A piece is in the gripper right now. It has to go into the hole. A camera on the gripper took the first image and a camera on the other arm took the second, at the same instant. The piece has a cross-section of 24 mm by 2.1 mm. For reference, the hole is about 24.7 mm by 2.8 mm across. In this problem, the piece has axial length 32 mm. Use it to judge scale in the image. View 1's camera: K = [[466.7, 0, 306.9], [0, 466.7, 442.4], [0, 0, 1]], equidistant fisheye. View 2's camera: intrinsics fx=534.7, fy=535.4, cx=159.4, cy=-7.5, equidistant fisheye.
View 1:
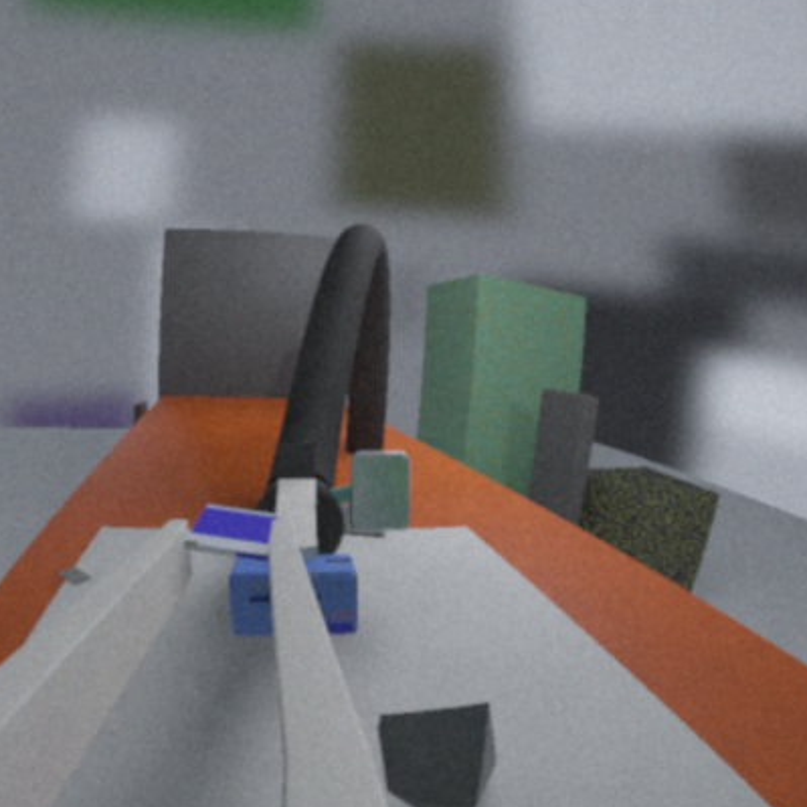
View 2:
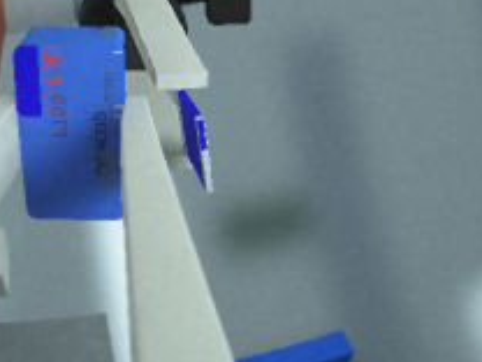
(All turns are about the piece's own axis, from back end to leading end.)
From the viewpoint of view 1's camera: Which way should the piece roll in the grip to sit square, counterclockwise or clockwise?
Counterclockwise
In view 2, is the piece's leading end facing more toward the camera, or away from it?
Toward
